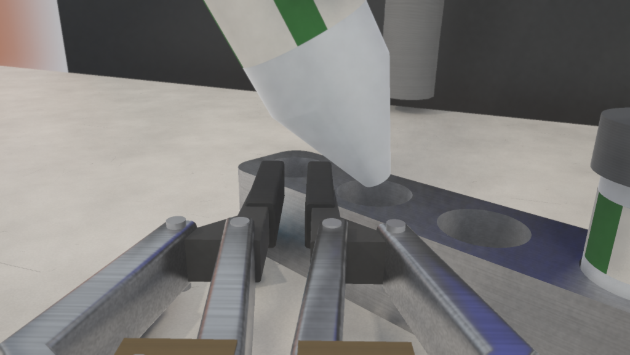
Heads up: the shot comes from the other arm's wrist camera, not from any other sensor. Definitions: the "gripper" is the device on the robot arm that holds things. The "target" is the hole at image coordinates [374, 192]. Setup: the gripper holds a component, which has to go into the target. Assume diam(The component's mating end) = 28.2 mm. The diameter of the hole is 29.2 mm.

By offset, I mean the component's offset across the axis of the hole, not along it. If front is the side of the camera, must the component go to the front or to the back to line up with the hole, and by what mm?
To the back, 65.6 mm.
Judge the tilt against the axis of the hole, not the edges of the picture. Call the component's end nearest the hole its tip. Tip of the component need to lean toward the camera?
Yes
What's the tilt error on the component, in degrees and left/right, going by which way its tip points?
27° right
